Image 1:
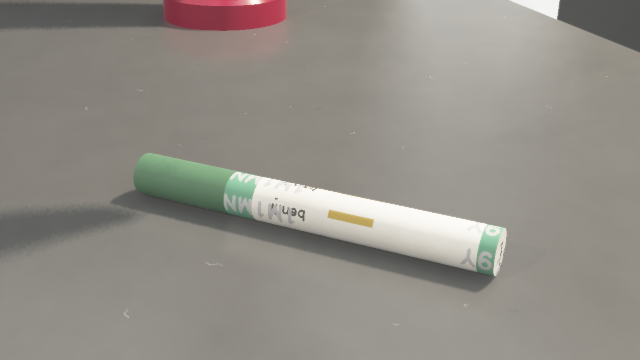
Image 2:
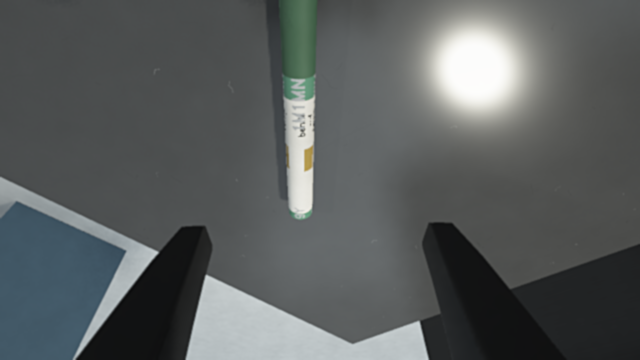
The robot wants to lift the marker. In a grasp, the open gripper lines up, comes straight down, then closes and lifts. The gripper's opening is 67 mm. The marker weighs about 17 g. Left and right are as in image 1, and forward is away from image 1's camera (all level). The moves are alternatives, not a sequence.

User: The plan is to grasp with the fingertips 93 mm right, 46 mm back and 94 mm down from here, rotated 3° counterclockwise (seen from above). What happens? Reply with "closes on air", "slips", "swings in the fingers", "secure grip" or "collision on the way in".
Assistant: closes on air

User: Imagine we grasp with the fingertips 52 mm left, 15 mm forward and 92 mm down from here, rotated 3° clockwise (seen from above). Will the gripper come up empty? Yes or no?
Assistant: No

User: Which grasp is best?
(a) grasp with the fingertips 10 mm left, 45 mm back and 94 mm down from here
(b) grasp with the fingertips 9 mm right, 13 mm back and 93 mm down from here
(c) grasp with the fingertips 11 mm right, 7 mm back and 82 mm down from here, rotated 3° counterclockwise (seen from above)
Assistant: (b)

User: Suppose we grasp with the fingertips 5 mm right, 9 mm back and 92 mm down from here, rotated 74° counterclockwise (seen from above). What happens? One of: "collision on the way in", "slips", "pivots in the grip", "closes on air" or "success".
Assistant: collision on the way in

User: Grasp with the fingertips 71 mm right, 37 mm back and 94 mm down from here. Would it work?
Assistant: Yes
